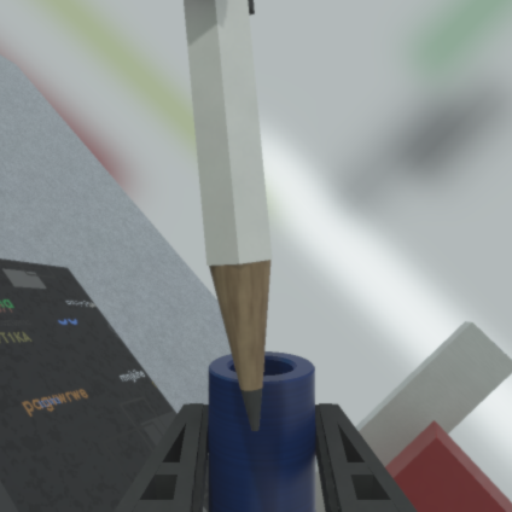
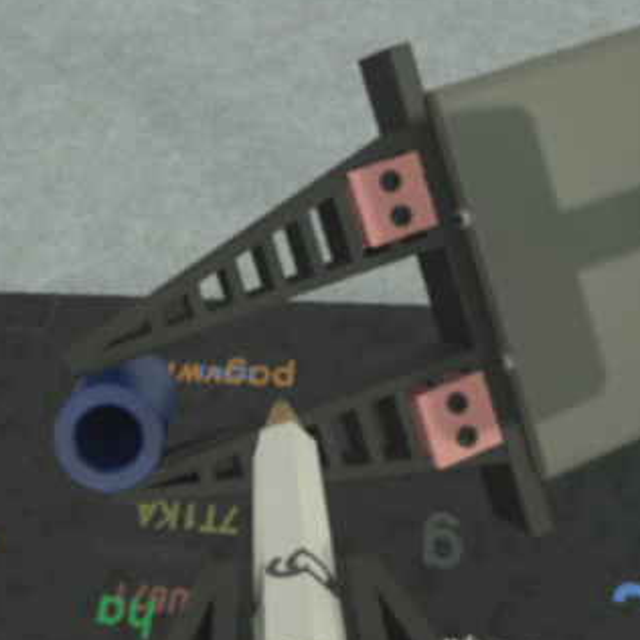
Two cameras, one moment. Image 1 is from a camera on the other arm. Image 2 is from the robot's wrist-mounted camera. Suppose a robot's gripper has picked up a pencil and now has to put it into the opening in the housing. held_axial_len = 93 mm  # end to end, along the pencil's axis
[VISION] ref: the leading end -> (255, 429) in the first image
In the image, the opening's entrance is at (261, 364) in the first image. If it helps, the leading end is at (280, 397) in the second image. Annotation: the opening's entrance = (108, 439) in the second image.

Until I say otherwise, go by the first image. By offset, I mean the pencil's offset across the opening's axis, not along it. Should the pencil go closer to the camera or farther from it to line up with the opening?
Farther
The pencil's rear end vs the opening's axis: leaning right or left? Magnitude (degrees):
5° left
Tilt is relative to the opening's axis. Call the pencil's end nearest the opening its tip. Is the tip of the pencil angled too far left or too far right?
Too far right
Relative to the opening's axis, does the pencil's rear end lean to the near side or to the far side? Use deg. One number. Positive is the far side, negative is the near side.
2
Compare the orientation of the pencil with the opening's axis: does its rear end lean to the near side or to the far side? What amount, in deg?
2° to the far side
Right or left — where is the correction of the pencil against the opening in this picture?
Right
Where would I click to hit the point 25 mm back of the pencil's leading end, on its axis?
(239, 256)
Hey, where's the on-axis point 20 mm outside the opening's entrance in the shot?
(261, 266)
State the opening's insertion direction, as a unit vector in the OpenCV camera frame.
[0.00, 1.00, -0.02]
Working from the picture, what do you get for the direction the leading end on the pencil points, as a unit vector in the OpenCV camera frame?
[0.09, 0.99, -0.06]
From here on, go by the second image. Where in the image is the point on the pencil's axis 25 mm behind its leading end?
(284, 452)
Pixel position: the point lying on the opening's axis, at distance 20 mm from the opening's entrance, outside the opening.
(91, 475)
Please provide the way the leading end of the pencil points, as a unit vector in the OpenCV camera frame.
[0.00, -0.16, 0.99]
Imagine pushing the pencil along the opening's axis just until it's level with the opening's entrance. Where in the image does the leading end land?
(280, 396)
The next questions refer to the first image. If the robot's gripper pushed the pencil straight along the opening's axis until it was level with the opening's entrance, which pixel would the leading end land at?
(255, 435)
